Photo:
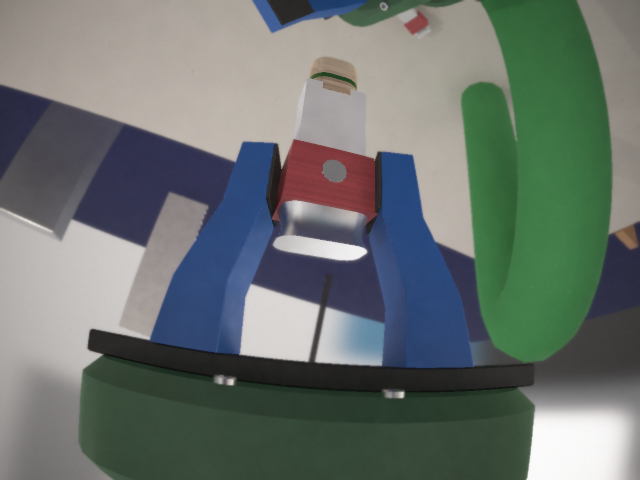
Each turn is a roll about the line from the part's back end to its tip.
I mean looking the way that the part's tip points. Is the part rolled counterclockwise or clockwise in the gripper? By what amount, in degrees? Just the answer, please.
15° clockwise

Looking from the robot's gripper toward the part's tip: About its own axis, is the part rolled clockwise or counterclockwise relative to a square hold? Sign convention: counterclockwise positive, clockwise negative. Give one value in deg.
-15

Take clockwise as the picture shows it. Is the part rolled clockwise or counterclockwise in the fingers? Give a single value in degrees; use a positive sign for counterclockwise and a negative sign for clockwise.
-15

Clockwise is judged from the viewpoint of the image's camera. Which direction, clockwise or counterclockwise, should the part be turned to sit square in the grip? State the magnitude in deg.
15° counterclockwise
